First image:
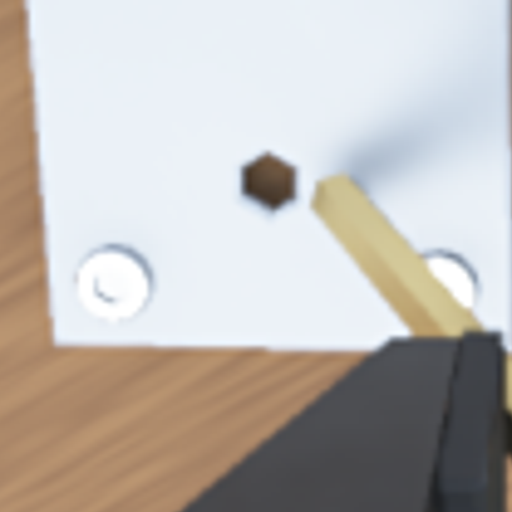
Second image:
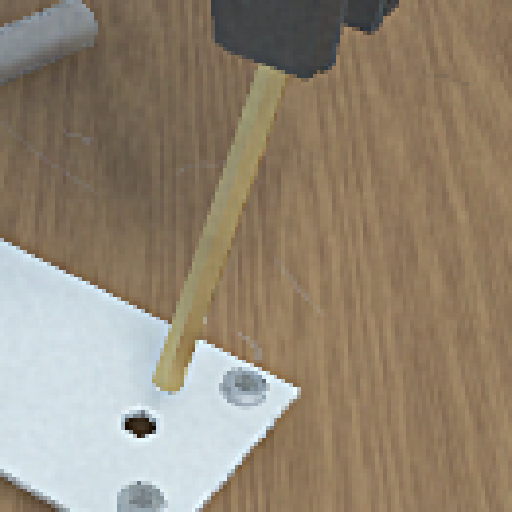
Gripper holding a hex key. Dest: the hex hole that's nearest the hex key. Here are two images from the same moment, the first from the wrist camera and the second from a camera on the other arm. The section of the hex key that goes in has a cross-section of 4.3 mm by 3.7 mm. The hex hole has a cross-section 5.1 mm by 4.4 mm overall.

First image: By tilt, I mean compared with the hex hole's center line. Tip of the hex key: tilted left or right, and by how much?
Left by 23°
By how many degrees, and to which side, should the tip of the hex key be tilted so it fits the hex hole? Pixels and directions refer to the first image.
23° to the right
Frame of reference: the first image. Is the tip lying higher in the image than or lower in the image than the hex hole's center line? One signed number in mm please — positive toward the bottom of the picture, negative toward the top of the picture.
+0.4
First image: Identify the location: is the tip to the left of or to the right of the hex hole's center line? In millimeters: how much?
Right, 5.5 mm
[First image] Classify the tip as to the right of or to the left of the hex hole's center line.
Right
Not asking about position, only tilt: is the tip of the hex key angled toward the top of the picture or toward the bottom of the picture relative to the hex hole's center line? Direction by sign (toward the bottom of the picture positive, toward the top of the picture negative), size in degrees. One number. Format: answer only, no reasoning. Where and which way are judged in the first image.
-1
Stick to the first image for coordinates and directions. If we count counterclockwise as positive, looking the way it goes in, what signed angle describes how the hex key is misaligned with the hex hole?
-18°
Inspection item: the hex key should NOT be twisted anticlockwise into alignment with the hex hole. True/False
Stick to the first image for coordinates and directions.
False
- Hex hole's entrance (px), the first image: (268, 184)
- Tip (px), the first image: (335, 198)
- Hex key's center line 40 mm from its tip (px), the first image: (485, 374)
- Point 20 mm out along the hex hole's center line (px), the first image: (209, 261)
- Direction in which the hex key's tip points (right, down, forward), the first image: [-0.33, -0.30, 0.90]
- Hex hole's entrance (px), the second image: (140, 420)
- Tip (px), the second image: (166, 386)
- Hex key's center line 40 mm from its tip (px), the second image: (262, 106)
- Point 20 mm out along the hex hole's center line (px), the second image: (152, 309)
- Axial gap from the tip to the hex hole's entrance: 2.3 mm
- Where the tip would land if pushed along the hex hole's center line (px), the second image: (165, 398)
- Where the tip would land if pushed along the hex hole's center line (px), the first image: (340, 189)
